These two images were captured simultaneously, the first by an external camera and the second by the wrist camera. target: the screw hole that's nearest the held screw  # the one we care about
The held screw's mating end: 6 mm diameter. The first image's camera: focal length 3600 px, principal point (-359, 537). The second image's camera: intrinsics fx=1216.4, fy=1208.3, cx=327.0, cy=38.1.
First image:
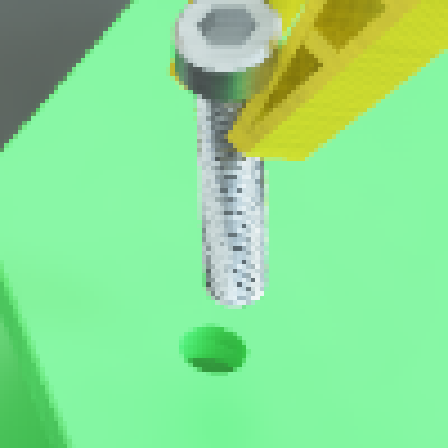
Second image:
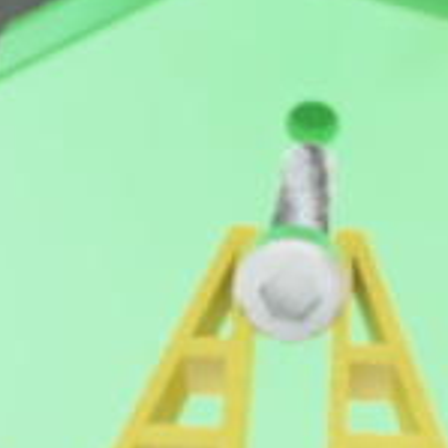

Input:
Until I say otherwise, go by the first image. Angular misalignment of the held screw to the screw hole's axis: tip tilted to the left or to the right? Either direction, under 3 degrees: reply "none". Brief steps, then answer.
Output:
Tip at (235, 284)
30 mm back along its center line: (228, 63)
If it were straight, that would be at (287, 38)
The difference has a component of 52.4 px to the left
At about 11.69 px/mm, that's 52.4 / 11.69 = 4.5 mm
Its tail end leans asin(4.5 / 30) = 9° that way, so its tip points to the right
=> Right
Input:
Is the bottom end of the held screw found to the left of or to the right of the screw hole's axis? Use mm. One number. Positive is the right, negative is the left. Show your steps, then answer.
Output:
Tip at (235, 284), screw hole at (213, 349)
Gap along the axis ≈ 8.2 mm
Pushed straight in, it lands at (222, 346)
Its miss has a component of 8.2 px to the right
Scale that way ≈ 10.69 px/mm
Offset = 8.2 / 10.69 = 0.8 mm
=> 0.8
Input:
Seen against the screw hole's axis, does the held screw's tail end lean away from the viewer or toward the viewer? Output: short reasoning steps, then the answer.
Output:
If it were straight, the held screw would be seen about 46° from end-on
It's seen about 39° from end-on
Its tail end leans 46 - 39 = 7° toward the viewer, so its tip points away from the viewer
=> Toward
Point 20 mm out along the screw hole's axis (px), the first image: (245, 195)
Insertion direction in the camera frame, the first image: [-0.03, 0.66, 0.75]
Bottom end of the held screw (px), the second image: (309, 166)
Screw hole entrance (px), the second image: (312, 124)
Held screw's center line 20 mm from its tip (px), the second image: (299, 231)
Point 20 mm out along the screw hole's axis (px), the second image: (303, 214)
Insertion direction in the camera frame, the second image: [0.03, -0.40, 0.92]
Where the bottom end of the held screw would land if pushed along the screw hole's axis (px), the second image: (312, 131)
